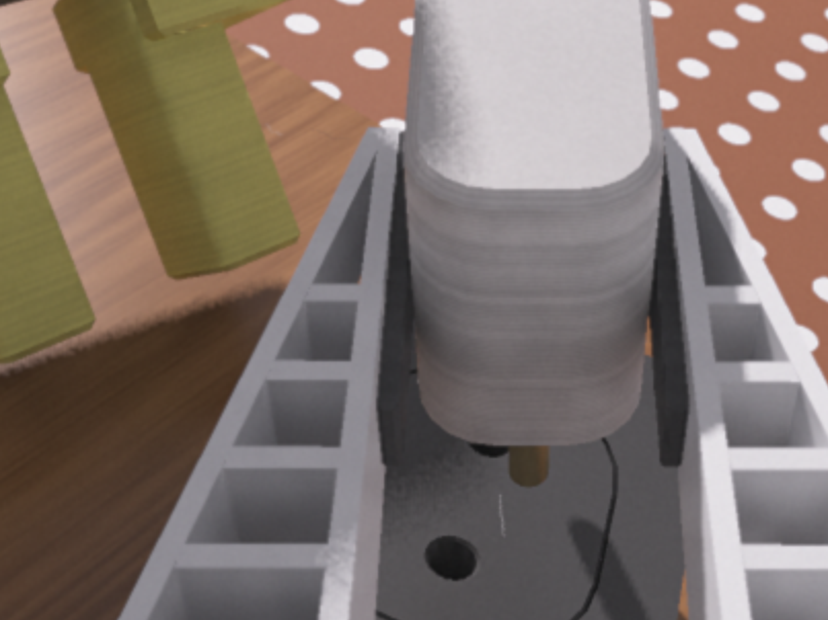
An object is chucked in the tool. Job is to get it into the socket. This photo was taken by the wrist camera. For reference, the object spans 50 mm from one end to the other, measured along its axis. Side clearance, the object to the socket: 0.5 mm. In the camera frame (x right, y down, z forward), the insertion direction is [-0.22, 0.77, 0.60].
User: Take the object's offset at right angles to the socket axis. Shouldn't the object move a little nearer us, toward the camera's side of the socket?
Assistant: Yes

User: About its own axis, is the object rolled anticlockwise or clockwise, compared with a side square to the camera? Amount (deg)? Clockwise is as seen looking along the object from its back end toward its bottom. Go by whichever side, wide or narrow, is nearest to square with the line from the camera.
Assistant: 1° anticlockwise

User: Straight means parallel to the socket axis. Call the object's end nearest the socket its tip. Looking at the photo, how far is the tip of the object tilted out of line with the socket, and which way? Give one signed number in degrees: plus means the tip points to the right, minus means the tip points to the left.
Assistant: 10°

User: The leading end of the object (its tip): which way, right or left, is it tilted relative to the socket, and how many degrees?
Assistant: Right, 10°

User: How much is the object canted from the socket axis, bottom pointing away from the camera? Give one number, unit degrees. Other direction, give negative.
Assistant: 9

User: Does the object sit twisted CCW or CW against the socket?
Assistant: It sits twisted 12° CCW.

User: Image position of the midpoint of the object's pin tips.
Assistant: [528, 403]

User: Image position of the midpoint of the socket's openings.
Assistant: [472, 495]

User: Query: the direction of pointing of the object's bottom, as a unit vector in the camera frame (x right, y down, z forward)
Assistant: [-0.01, 0.71, 0.71]

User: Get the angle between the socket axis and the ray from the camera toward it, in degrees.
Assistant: 42

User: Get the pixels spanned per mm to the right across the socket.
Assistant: 8.8

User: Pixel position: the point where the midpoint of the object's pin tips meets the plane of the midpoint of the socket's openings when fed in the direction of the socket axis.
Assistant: [508, 468]

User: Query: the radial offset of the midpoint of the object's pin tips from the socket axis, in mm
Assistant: 6.5

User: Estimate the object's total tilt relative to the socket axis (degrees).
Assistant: 14
